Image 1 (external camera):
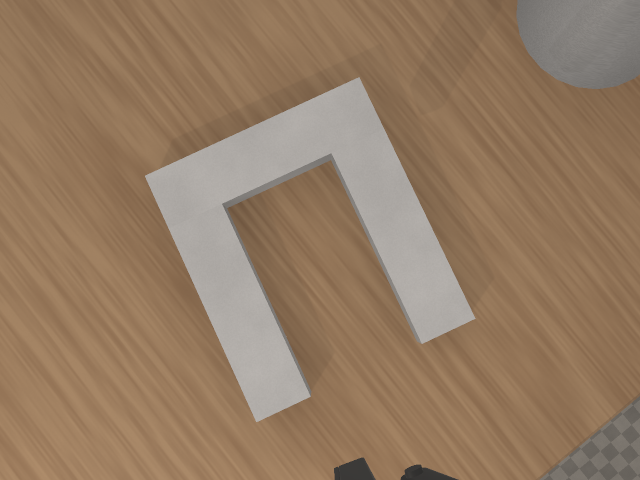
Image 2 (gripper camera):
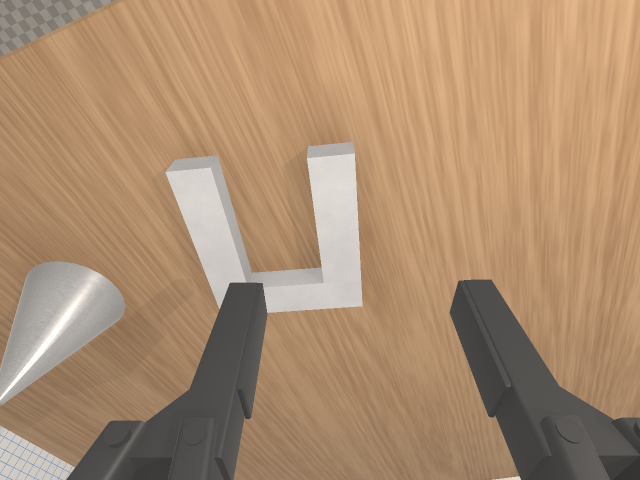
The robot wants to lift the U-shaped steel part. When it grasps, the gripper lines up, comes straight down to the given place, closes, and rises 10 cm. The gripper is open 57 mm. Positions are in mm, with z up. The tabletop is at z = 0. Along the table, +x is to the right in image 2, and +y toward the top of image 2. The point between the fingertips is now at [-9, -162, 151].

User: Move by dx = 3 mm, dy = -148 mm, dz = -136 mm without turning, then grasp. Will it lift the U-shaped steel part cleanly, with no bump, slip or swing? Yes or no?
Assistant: No
